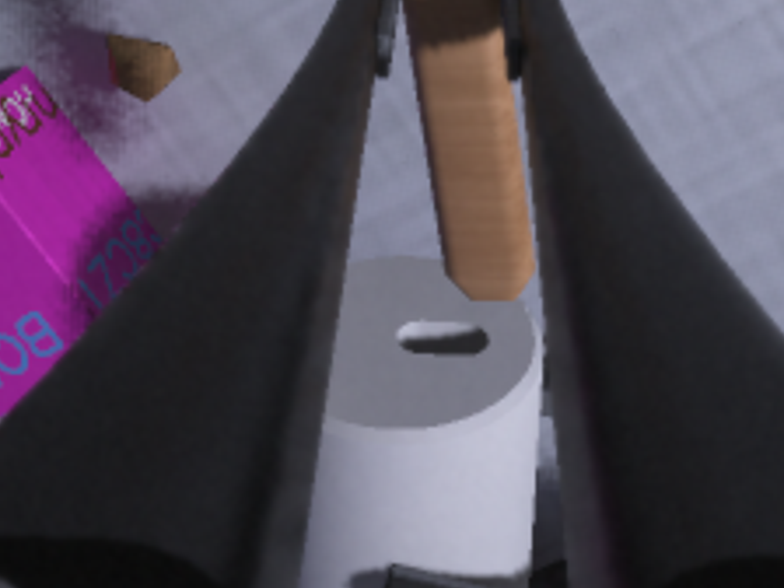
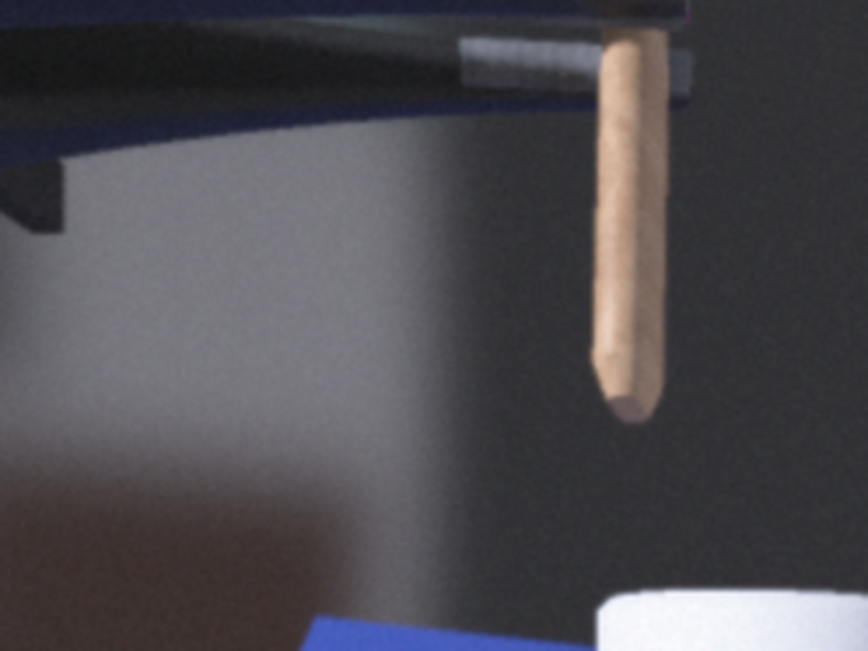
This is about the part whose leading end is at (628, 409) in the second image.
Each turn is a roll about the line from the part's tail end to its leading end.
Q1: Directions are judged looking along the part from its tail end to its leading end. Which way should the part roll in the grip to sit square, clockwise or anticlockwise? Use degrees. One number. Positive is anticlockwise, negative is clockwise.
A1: 12
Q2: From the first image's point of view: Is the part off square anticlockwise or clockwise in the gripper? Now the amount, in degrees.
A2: 12 deg clockwise
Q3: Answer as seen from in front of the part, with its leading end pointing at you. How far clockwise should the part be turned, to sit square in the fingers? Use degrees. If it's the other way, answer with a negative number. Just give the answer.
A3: 12
